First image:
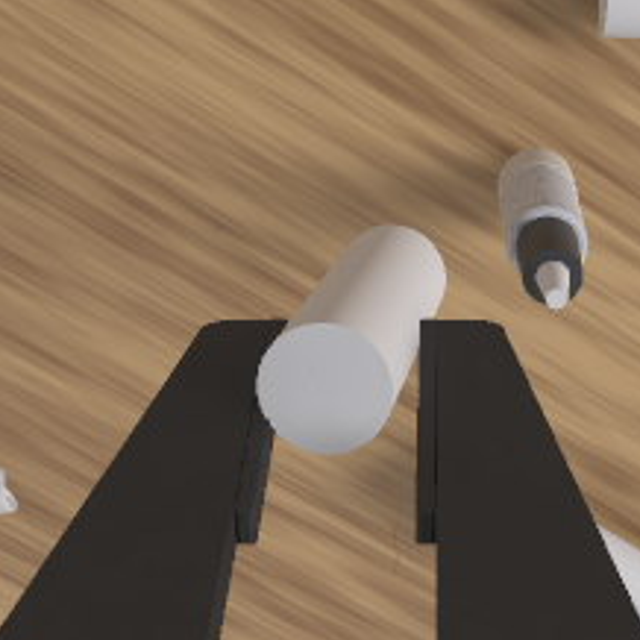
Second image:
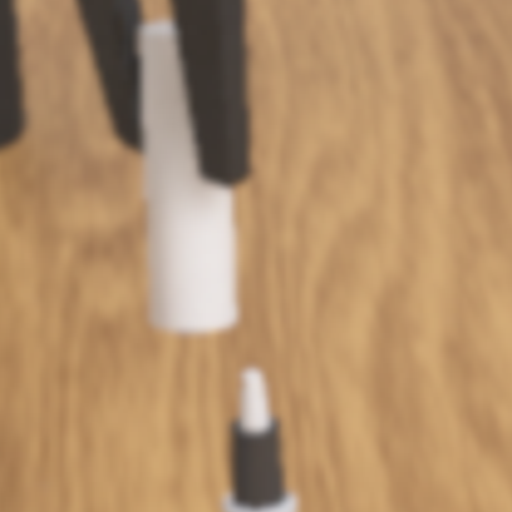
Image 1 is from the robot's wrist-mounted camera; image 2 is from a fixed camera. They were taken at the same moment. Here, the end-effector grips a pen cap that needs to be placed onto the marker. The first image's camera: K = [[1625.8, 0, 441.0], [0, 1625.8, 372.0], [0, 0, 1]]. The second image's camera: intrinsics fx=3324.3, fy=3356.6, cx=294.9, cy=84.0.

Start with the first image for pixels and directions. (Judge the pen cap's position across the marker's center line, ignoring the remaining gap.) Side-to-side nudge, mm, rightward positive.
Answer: 20 mm
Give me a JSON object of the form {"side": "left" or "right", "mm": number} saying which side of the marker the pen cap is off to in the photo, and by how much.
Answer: {"side": "left", "mm": 20}
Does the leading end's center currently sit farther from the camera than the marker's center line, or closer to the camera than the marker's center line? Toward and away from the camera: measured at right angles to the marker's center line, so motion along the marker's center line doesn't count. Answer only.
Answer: closer
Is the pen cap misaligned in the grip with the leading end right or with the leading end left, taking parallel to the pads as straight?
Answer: right
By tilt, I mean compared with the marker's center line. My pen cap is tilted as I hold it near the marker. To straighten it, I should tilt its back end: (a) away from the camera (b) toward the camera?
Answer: a
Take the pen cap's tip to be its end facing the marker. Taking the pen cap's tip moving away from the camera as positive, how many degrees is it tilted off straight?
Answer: 7°
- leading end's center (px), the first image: x=392, y=277
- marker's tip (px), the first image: x=556, y=299
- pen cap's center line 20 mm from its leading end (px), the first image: x=367, y=318
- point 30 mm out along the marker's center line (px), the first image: x=574, y=395
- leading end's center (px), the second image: x=193, y=322
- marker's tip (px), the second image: x=251, y=374
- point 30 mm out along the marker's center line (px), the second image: x=241, y=188
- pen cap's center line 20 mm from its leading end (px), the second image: x=189, y=197
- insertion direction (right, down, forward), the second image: [0.05, 0.95, 0.30]
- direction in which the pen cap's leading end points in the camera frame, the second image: [0.03, 0.99, 0.15]
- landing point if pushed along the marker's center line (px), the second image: x=193, y=331
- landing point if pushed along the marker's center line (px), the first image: x=392, y=273
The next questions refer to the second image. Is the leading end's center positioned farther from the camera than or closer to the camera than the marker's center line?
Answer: farther
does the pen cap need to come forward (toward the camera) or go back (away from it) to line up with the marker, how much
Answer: forward, 19 mm
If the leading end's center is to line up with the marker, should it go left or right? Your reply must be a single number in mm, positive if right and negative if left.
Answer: 9
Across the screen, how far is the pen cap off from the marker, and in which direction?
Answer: 9 mm to the left
